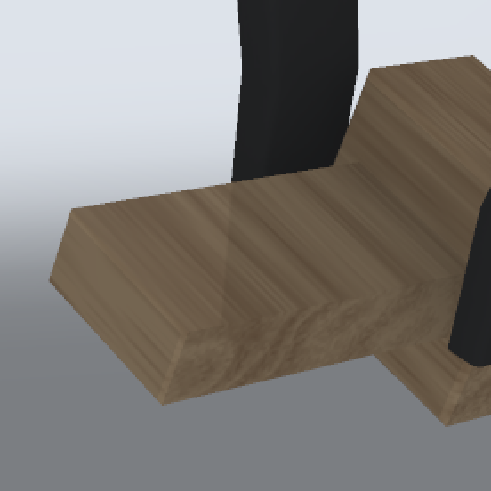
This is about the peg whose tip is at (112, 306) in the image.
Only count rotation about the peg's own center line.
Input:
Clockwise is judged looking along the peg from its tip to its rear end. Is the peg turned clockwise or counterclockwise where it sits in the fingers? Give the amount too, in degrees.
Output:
clockwise, 10°

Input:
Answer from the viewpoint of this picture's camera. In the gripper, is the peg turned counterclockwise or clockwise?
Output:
clockwise

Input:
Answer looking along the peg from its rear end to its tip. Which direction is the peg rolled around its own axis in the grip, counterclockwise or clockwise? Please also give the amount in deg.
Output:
counterclockwise, 10°
